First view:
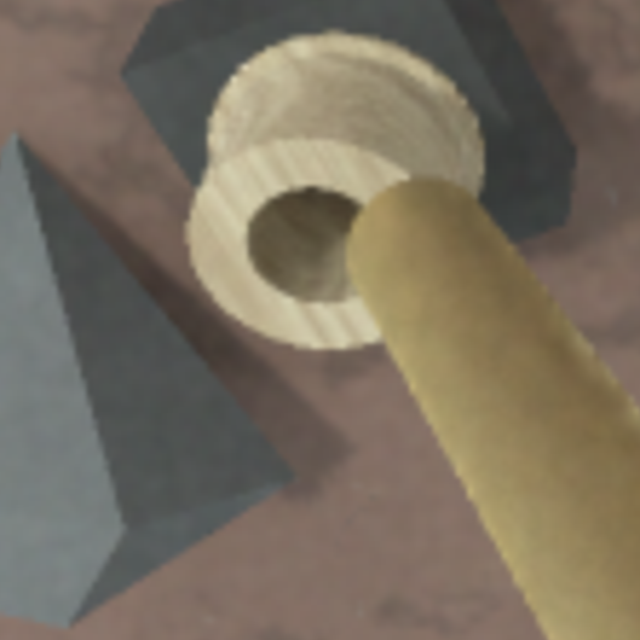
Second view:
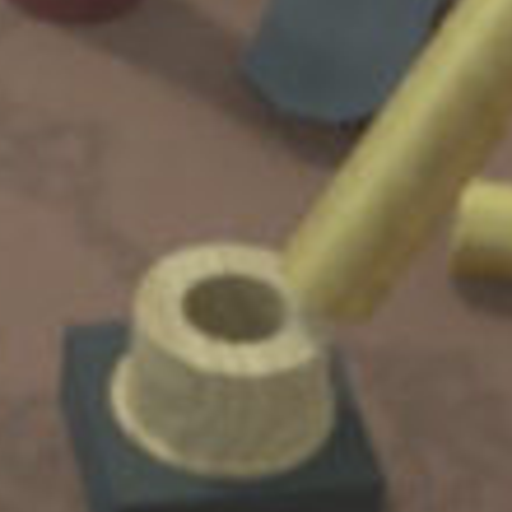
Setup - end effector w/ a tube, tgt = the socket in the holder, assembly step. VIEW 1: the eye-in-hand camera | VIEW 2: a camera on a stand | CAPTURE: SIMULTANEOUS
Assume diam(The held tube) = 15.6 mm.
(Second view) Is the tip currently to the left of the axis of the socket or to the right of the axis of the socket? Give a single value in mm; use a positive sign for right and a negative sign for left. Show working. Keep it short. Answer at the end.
Tip at (324,288), socket at (235,308)
Gap along the axis ≈ 3.9 mm
Pushed straight in, it lands at (321,309)
Its miss has a component of 85.0 px right
Scale that way ≈ 7.03 px/mm
Offset = 85.0 / 7.03 = 12.1 mm
=> 12.1
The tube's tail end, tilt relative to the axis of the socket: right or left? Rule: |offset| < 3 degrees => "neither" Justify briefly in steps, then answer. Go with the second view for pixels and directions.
Tip at (324,288)
30 mm back along its center line: (441,126)
If it were straight, that would be at (351,121)
The difference has a component of 91.0 px right
At about 7.36 px/mm, that's 91.0 / 7.36 = 12.4 mm
Its tail end leans asin(12.4 / 30) = 24° that way, so its tip points left
=> right
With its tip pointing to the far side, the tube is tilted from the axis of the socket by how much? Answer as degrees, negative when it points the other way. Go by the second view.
-12
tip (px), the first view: (418,245)
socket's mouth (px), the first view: (317,246)
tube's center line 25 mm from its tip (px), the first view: (483,344)
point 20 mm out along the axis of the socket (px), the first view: (278,371)
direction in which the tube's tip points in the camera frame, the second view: [-0.46, 0.71, 0.53]
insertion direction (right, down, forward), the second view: [-0.02, 0.72, 0.69]
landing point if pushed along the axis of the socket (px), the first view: (423,223)
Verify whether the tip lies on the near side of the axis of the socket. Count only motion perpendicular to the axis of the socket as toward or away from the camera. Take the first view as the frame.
yes
